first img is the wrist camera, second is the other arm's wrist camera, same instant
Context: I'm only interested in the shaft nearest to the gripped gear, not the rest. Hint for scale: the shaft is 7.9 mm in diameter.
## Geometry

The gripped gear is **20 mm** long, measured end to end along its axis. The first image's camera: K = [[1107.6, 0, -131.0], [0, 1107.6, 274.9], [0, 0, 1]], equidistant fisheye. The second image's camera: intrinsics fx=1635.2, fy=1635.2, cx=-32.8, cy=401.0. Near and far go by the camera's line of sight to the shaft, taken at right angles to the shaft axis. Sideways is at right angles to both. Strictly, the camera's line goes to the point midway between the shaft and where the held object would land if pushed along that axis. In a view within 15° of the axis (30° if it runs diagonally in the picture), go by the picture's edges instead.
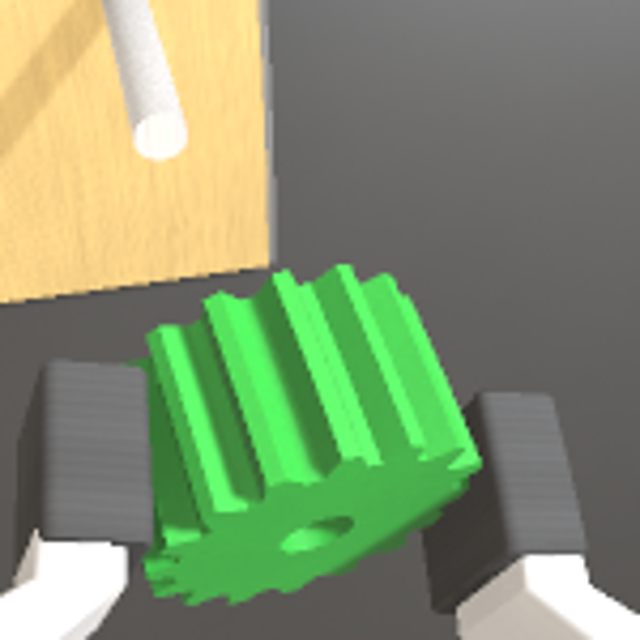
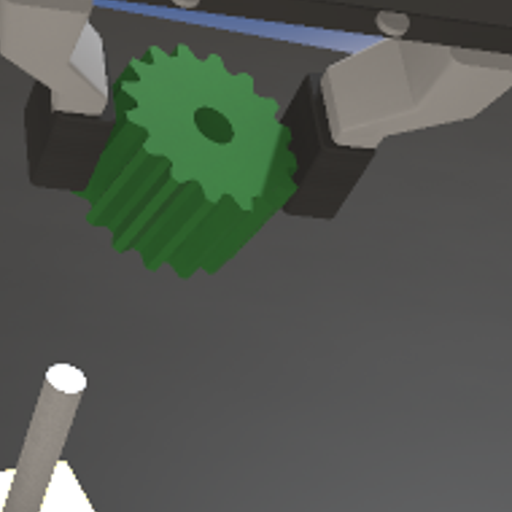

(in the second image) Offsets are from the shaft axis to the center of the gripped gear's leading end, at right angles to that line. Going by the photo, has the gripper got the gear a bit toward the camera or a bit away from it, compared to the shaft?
A bit away from the camera, 2.6 mm.
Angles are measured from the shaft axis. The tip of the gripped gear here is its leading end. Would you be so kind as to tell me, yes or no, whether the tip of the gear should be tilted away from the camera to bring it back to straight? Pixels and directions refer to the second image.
No
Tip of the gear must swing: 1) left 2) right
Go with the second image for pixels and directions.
2
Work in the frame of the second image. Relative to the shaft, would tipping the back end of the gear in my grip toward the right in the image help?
No
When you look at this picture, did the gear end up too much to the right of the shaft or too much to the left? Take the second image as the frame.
right
